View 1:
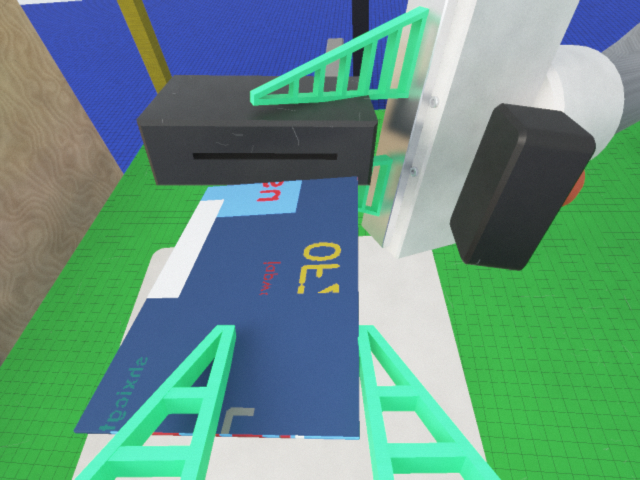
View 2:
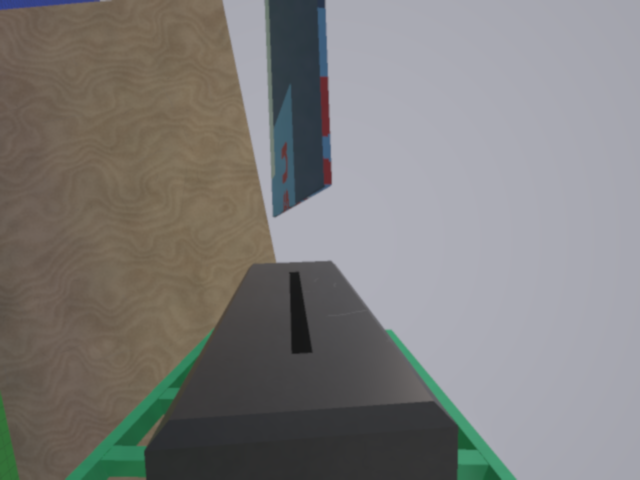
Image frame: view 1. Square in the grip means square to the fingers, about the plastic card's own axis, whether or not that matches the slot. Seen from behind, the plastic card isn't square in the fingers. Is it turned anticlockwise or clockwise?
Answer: anticlockwise
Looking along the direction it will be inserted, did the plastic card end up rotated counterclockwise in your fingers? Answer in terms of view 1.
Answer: Yes
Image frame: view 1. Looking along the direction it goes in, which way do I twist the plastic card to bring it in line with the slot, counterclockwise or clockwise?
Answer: Twist it 8° clockwise.
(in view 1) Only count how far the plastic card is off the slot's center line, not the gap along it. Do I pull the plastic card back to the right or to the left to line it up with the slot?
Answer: left
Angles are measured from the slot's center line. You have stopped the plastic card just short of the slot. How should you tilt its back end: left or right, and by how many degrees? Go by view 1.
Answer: Right, 6°
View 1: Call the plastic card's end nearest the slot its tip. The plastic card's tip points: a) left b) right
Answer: b
